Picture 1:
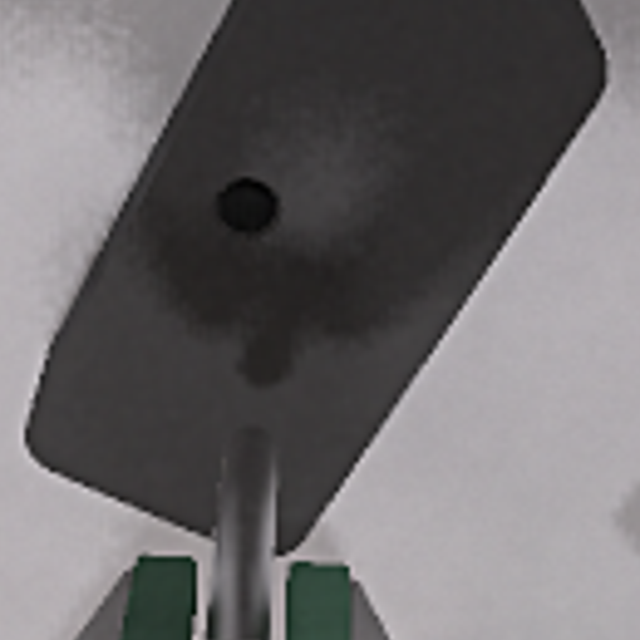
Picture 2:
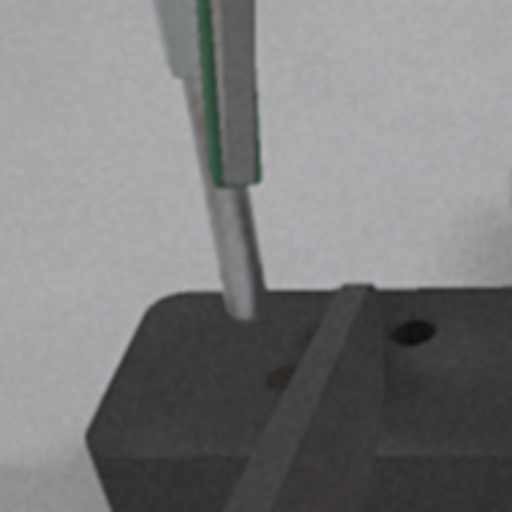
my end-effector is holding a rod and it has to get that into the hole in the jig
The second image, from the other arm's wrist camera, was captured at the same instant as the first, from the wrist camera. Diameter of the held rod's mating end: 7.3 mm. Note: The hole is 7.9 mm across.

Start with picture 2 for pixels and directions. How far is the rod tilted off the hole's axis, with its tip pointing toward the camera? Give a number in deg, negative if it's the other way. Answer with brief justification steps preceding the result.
Tip at (250, 320)
50 mm back along its center line: (202, 57)
If it were straight, that would be at (182, 60)
The difference has a component of 0.1 px toward the camera
At about 2.98 px/mm, that's 0.1 / 2.98 = 0.0 mm
Its rear end leans asin(0.0 / 50) = 0° that way
Answer: 0

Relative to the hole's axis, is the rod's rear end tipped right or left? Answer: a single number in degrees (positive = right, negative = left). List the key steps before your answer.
Tip at (250, 320)
50 mm back along its center line: (202, 57)
If it were straight, that would be at (182, 60)
The difference has a component of 20.3 px right
At about 6.78 px/mm, that's 20.3 / 6.78 = 3.0 mm
Its rear end leans asin(3.0 / 50) = 3° that way, so its tip points left
Answer: 3

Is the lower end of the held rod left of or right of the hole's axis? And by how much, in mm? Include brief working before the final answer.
Tip at (250, 320), hole at (413, 330)
Gap along the axis ≈ 13.5 mm
Pushed straight in, it lands at (266, 380)
Its miss has a component of 153.8 px left
Scale that way ≈ 5.67 px/mm
Offset = 153.8 / 5.67 = 27.1 mm
Answer: left, 27.1 mm

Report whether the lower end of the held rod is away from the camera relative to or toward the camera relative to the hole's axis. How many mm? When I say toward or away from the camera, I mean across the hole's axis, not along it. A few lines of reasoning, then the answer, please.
Picture 2: tip at (250, 320), hole at (413, 330)
Picture 1: tip at (251, 438), hole at (247, 209)
Let g be the gap along the axis, d the offset away from picture 2's camera, and s the offset to the right in picture 2
s ≈ -27.1 mm
In picture 2 it looks 6.7 mm out along the axis: 0.79 g + 0.61 d + 0.04 s = 6.7
In picture 1 it looks 4.1 mm across the axis (right is positive): -1.0 d + 0.03 s = 4.1
Solving: g = 13.6 mm, d = -4.9 mm
Answer: toward, 4.9 mm
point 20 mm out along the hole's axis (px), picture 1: (238, 283)
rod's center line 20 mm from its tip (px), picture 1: (245, 523)
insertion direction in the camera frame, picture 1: [0.02, -0.50, 0.87]
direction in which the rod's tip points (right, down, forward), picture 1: [0.01, -0.44, 0.90]
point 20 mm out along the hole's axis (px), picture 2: (396, 240)
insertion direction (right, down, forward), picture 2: [0.07, 0.80, 0.60]
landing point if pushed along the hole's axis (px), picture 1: (256, 383)

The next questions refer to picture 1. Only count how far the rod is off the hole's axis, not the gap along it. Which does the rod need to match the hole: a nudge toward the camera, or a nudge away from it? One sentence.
It needs a nudge toward the camera.

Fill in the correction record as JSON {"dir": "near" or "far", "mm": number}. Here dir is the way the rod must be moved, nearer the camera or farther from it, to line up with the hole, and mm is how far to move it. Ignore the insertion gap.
{"dir": "near", "mm": 27.3}
